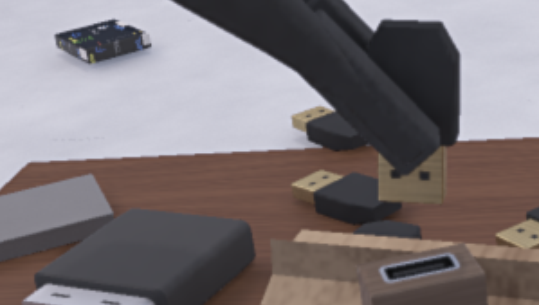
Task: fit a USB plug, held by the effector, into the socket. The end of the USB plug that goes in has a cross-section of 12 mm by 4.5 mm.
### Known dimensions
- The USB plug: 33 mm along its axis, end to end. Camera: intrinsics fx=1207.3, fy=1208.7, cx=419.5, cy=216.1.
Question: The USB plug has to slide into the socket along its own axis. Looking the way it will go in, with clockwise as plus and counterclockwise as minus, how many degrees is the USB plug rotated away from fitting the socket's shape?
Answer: +22°

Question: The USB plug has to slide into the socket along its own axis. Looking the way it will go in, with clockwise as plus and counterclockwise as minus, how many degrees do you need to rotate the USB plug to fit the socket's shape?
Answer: -22°

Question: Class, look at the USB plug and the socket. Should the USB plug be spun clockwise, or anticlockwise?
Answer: anticlockwise

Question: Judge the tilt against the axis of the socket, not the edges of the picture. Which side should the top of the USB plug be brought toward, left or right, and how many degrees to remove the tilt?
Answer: Left, 5°

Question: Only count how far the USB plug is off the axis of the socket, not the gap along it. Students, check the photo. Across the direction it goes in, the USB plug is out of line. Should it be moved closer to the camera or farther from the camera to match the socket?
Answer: Closer

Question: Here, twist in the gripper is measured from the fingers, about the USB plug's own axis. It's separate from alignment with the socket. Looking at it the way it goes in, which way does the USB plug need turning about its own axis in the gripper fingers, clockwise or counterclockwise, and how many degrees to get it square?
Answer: 10° counterclockwise

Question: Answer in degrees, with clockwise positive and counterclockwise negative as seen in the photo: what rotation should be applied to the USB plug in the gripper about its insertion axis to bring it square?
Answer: -10°
